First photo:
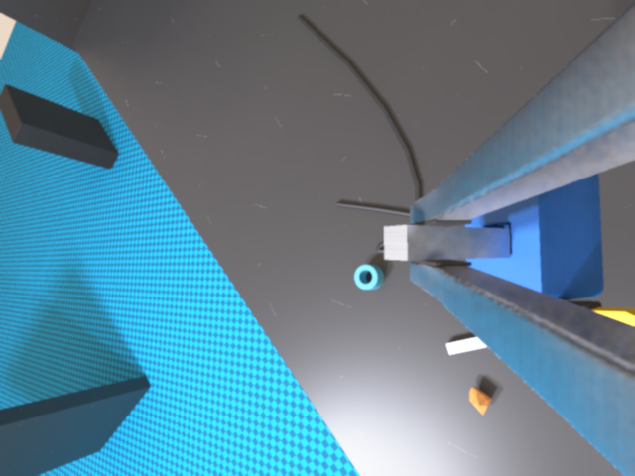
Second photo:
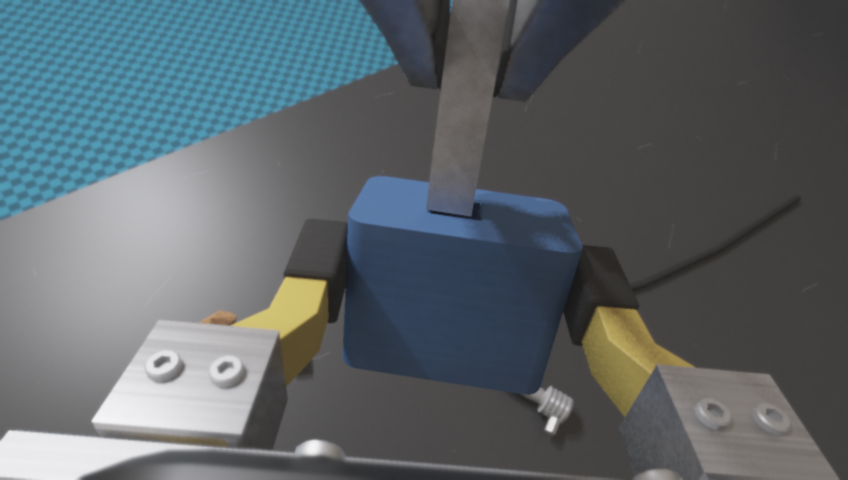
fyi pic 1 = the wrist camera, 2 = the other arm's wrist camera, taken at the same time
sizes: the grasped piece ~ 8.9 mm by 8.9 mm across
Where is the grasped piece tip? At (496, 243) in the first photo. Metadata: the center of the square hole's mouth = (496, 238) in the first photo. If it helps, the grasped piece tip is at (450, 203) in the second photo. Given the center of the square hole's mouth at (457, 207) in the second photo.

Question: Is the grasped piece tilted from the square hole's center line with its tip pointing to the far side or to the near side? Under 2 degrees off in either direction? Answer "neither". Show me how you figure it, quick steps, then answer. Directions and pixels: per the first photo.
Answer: Tip at (496, 243)
30 mm back along its center line: (427, 243)
If it were straight, that would be at (426, 243)
The difference has a component of 1.1 px to the near side
At about 2.65 px/mm, that's 1.1 / 2.65 = 0.4 mm
Its back end leans asin(0.4 / 30) = 1° that way, so its tip points to the far side
Answer: neither

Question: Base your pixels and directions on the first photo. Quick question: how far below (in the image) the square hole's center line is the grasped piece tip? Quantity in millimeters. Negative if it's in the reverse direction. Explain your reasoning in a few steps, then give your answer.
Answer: Tip at (496, 243), square hole at (496, 238)
Gap along the axis ≈ 0.6 mm
Pushed straight in, it lands at (497, 243)
Its miss has a component of 4.8 px toward the bottom of the picture
Scale that way ≈ 3.13 px/mm
Offset = 4.8 / 3.13 = 1.5 mm
Answer: +1.5

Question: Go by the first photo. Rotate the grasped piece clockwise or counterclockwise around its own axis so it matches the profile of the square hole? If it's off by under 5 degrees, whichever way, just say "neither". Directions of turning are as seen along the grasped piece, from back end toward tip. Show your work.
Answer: Across its tip, its midline runs from (496, 229) to (496, 257)
Matched to the square hole, that would run from (495, 229) to (496, 257)
So it's rolled about 1° clockwise
Answer: neither
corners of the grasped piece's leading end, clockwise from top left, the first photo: (483, 229), (509, 228), (509, 257), (483, 257)
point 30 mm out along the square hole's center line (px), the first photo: (426, 237)
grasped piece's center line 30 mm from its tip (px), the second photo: (474, 45)
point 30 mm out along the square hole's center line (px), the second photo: (482, 50)
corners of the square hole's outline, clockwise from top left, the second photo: (435, 195), (480, 201), (480, 219), (432, 213)
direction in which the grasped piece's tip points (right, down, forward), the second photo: [-0.11, 0.87, 0.47]
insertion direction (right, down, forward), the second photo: [-0.11, 0.88, 0.46]
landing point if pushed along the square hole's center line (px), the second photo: (449, 206)

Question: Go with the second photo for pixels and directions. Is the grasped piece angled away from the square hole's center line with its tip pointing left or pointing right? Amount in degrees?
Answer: 0 degrees
